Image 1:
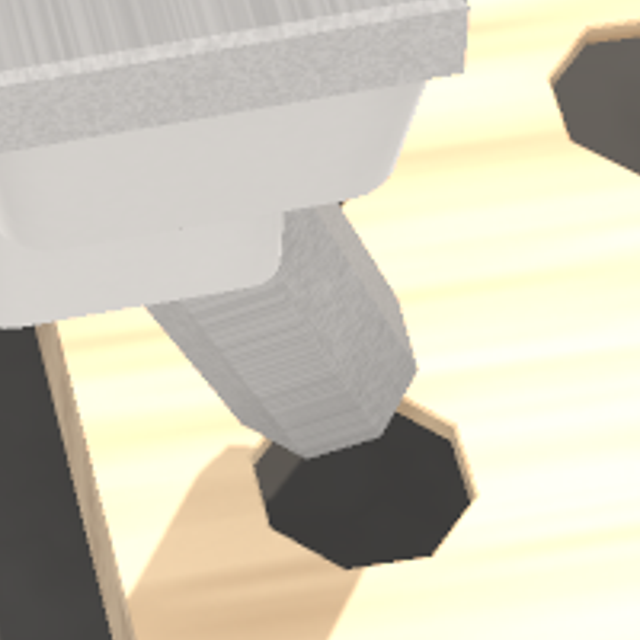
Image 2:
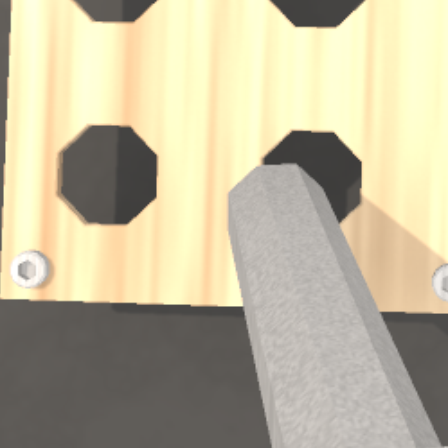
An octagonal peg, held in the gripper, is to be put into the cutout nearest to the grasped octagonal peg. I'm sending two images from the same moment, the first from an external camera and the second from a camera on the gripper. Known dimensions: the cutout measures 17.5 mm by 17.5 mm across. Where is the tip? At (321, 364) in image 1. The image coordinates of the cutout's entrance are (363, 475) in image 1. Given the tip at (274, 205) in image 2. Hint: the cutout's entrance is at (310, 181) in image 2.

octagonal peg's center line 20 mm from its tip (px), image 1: (272, 296)
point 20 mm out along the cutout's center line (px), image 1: (383, 330)
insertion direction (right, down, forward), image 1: [-0.01, 0.62, 0.79]
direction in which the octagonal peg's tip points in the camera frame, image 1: [0.27, 0.29, 0.92]
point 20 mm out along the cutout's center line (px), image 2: (298, 194)
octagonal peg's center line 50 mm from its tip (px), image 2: (342, 414)
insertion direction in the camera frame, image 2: [0.02, 0.03, 1.00]
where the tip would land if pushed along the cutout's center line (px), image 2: (282, 198)
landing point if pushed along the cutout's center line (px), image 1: (313, 434)

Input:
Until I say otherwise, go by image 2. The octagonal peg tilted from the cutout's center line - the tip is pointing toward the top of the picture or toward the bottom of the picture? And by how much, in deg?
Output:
up, 20°

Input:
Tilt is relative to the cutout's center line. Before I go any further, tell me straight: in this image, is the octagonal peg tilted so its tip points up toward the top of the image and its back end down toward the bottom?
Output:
Yes

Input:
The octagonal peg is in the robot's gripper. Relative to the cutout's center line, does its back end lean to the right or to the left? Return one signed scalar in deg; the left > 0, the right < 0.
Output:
-16

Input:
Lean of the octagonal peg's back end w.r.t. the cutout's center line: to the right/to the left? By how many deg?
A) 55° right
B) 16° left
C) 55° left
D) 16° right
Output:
D

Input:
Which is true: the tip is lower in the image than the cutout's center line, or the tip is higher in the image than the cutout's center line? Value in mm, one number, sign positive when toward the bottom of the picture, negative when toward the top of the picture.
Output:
3.0

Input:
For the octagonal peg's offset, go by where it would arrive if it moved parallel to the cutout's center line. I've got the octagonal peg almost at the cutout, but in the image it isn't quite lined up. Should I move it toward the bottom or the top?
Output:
top

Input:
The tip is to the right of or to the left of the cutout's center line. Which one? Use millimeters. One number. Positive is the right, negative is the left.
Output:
-5.0

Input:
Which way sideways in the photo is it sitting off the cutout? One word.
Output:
left
